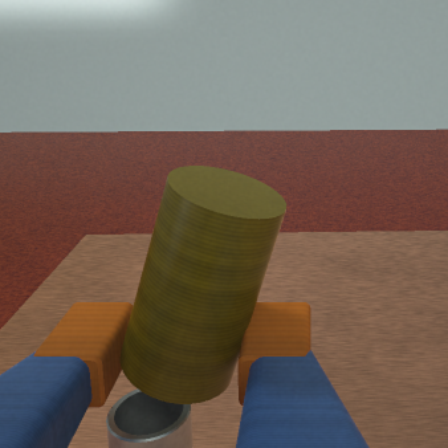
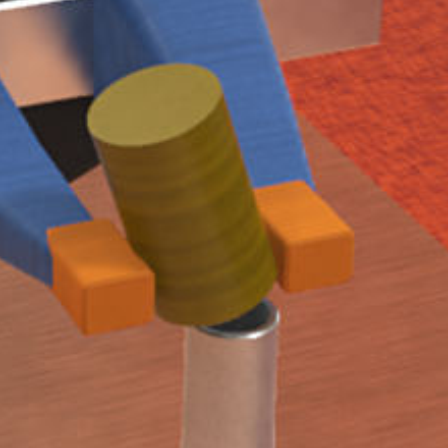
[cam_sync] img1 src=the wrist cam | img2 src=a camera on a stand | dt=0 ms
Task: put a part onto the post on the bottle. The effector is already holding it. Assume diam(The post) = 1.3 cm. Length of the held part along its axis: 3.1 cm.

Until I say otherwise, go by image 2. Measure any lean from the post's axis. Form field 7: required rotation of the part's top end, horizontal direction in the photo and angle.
Right, 16°
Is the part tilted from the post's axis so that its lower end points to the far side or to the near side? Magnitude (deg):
far side, 7°
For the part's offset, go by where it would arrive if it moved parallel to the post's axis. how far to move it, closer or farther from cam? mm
farther, 4.0 mm
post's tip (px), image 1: (149, 410)
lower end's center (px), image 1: (177, 363)
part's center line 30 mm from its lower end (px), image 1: (227, 195)
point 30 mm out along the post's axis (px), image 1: (137, 233)
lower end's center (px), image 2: (212, 285)
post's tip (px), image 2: (232, 312)
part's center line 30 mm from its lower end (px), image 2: (155, 108)
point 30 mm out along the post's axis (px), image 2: (239, 121)
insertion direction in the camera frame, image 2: [0.00, 0.89, 0.46]
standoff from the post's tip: 6.7 mm
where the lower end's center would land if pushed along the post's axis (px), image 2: (211, 326)
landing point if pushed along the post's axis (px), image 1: (179, 400)
